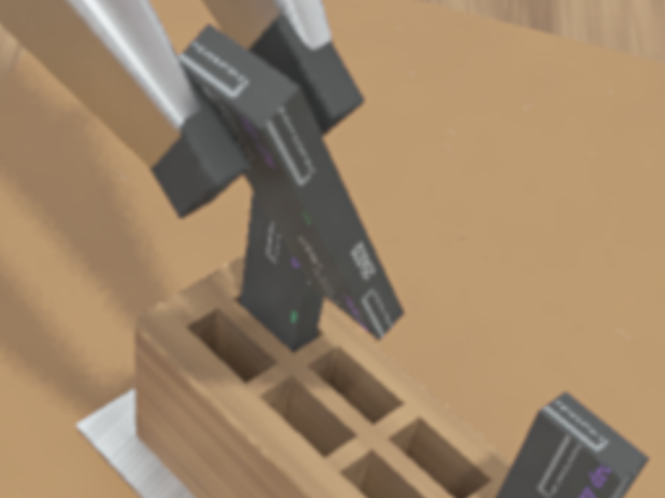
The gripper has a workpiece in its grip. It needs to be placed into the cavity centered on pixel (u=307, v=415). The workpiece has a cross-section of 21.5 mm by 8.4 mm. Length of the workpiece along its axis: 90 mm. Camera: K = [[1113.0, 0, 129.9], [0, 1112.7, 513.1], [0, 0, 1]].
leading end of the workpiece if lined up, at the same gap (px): (326, 326)
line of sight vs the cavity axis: 37.8°
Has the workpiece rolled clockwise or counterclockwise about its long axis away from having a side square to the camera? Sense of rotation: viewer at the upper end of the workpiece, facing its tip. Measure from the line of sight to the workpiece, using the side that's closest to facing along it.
counterclockwise
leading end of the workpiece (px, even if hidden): (358, 301)
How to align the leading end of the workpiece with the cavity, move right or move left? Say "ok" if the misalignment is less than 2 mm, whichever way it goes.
left
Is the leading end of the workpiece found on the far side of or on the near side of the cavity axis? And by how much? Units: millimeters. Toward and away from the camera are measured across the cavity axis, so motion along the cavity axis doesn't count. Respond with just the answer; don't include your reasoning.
9.4 mm to the far side
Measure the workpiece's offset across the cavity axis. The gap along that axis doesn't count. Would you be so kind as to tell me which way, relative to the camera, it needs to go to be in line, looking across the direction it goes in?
Toward the camera
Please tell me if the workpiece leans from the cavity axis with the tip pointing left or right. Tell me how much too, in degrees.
17.8° right
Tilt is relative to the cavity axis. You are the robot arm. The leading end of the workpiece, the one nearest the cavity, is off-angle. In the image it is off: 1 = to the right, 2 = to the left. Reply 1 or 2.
1
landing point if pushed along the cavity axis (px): (337, 391)
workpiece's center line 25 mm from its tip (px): (332, 253)
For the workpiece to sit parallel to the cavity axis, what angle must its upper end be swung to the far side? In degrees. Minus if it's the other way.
22.9
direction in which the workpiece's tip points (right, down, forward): [0.40, 0.23, 0.89]
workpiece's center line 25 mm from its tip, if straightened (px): (378, 218)
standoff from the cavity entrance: 33.0 mm
